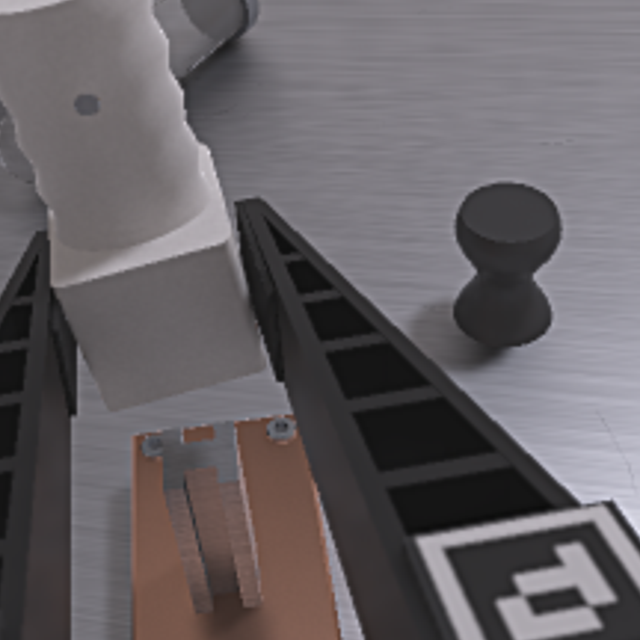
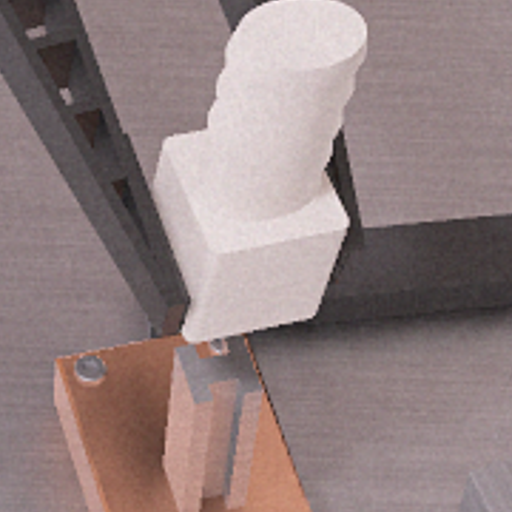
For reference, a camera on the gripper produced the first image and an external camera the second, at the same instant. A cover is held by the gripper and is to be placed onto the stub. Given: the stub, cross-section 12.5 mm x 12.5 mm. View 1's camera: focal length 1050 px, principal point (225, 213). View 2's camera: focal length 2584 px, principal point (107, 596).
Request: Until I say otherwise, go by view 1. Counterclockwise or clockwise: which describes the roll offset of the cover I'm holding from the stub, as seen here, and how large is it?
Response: Counterclockwise, 5°.
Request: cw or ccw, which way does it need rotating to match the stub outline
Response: cw
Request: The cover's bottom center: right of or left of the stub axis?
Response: Right
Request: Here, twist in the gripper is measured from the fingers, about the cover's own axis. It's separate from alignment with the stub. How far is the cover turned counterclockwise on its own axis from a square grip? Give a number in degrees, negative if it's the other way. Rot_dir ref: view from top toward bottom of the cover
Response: 0
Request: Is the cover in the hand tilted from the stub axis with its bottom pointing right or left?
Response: Right
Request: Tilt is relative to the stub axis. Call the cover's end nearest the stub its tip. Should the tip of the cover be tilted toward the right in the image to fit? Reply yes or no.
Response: no
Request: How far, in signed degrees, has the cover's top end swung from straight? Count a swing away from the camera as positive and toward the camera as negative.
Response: +3°
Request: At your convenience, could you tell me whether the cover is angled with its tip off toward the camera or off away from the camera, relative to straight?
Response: Toward
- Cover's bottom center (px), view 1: (178, 336)
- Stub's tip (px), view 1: (199, 454)
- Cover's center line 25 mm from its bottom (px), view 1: (132, 207)
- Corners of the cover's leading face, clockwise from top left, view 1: (98, 305), (242, 265), (269, 371), (106, 415)
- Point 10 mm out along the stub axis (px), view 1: (190, 415)
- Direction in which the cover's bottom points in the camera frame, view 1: [0.22, 0.77, 0.60]
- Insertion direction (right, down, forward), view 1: [0.12, 0.77, 0.63]
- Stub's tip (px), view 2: (218, 368)
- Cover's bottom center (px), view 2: (227, 274)
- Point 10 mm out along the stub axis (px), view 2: (223, 335)
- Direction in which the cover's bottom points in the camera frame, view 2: [-0.15, 0.49, 0.86]
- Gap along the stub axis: 27.9 mm
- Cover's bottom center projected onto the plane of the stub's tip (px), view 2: (215, 371)
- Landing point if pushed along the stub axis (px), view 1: (203, 452)
